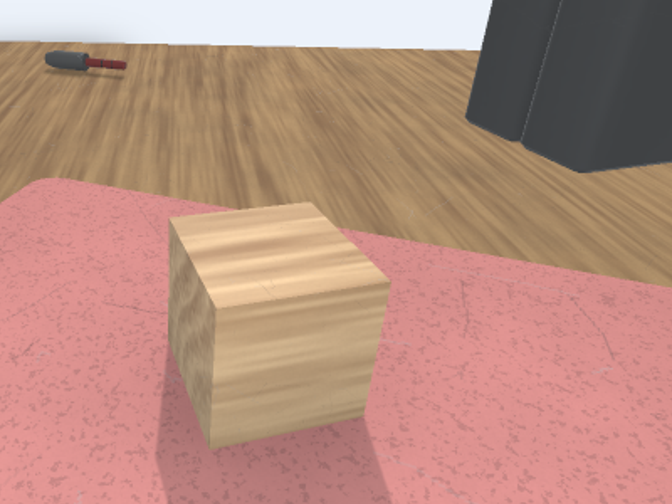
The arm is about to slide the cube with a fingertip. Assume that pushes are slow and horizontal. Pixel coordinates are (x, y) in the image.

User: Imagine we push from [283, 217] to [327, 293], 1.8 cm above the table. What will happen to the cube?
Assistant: It slides, and turns clockwise by about 30° (seen from above).

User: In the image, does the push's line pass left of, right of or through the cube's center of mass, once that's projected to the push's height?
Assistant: Right of it

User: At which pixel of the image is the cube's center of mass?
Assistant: [264, 315]

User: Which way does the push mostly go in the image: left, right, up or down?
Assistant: down
